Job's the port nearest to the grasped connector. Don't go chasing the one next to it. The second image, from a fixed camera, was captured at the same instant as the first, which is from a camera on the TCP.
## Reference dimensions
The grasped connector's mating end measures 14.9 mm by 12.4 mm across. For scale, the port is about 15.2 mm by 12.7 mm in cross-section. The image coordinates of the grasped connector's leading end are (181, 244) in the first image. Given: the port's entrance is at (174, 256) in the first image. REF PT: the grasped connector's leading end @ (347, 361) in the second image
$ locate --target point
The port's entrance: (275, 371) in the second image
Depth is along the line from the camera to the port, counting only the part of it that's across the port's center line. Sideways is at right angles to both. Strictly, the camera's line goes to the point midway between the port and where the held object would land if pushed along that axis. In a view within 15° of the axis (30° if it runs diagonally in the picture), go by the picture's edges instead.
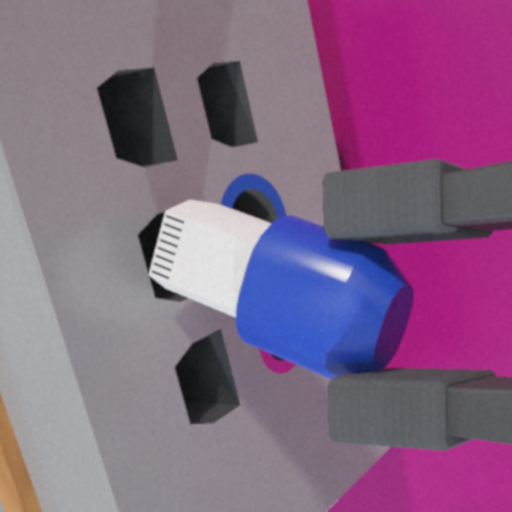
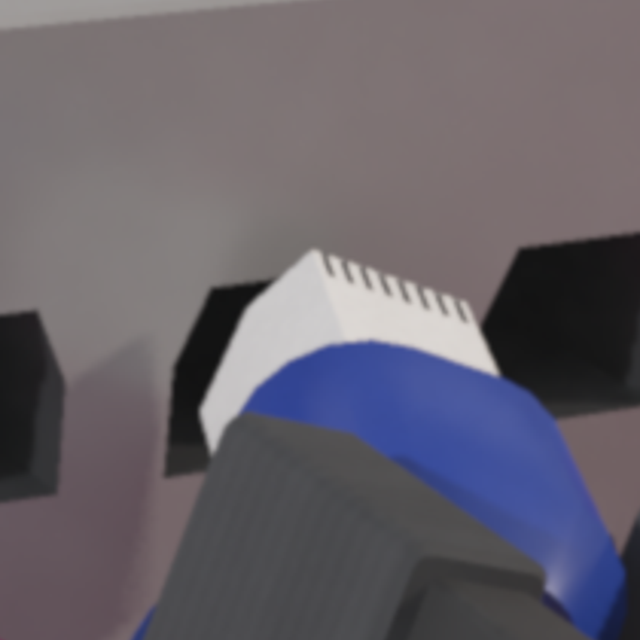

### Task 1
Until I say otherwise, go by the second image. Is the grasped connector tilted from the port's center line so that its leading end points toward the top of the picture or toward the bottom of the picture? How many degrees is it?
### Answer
15 deg up

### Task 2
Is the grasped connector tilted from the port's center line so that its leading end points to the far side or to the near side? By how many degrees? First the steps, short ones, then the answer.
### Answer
Leading end at (347, 361)
10 mm back along its center line: (372, 427)
If it were straight, that would be at (434, 419)
The difference has a component of 37.5 px to the near side
At about 12.75 px/mm, that's 37.5 / 12.75 = 2.9 mm
Its rear end leans asin(2.9 / 10) = 17° that way, so its leading end points to the far side
Final answer: 17 deg to the far side

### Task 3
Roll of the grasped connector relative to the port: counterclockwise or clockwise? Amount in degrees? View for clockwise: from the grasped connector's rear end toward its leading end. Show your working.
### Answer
Across its leading end, its midline runs from (239, 324) to (455, 398)
Matched to the port, that would run from (229, 358) to (465, 365)
So it's rolled about 18° clockwise
Final answer: 18 deg clockwise

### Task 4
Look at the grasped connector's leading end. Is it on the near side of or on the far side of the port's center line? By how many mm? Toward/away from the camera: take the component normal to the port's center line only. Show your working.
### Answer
The second image: leading end at (347, 361), port at (275, 371)
The first image: leading end at (181, 244), port at (174, 256)
Let g be the gap along the axis, d the offset away from the second image's camera, and s the offset downward in the second image
s ≈ -3.1 mm
In the second image it looks 3.3 mm out along the axis: 0.62 g + 0.79 d + 0.01 s = 3.3
In the first image it looks -1.9 mm across the axis (down is positive): -0.92 d + 0.4 s = -1.9
Solving: g = 4.5 mm, d = 0.7 mm
Final answer: 0.7 mm to the far side
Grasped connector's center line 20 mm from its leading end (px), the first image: (284, 284)
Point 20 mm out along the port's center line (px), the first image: (267, 249)
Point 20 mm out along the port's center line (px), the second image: (446, 490)
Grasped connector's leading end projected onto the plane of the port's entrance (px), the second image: (311, 336)
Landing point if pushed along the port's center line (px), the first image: (161, 245)
